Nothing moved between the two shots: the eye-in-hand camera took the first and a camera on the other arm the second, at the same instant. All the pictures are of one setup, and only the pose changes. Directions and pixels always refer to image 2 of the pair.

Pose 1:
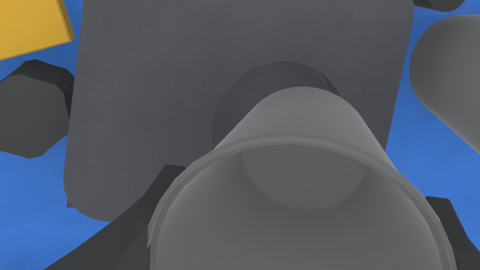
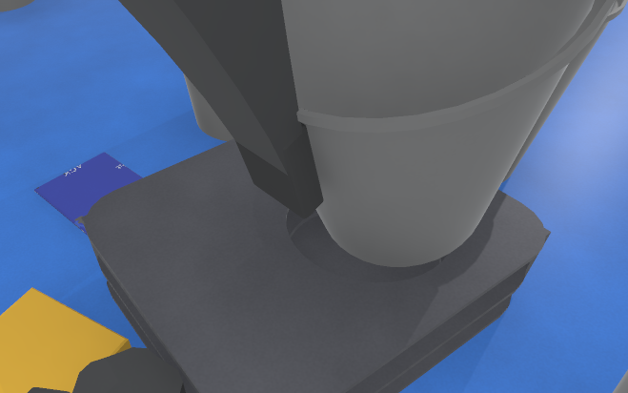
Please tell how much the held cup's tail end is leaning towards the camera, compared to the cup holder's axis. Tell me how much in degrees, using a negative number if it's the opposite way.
18

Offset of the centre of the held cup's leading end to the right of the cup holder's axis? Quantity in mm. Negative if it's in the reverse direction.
7

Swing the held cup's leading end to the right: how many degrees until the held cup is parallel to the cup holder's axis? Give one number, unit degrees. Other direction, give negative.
-8

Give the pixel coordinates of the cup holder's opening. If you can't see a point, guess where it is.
x=368, y=220

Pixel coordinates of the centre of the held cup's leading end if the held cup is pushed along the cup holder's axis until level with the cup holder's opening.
x=394, y=217

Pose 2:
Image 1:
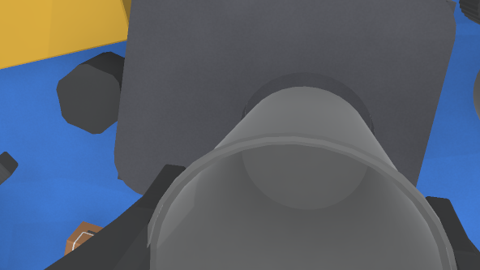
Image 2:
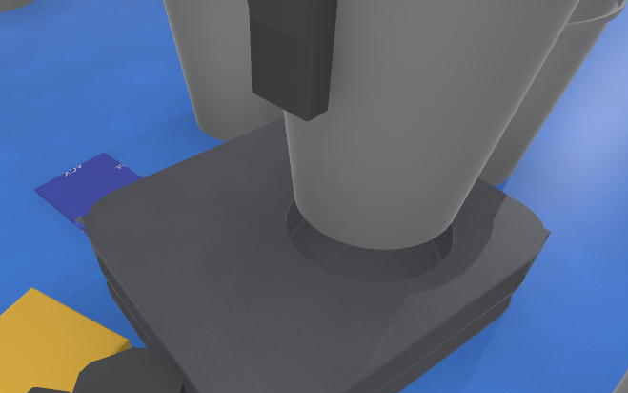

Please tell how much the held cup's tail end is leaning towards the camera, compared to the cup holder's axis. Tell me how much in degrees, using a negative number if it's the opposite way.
0

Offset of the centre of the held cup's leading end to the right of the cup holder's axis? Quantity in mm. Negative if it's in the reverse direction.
0

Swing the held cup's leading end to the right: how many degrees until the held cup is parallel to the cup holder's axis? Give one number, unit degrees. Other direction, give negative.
0

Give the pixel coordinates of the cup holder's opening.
x=368, y=220

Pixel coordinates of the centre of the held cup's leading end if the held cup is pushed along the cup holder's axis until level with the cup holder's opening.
x=368, y=220
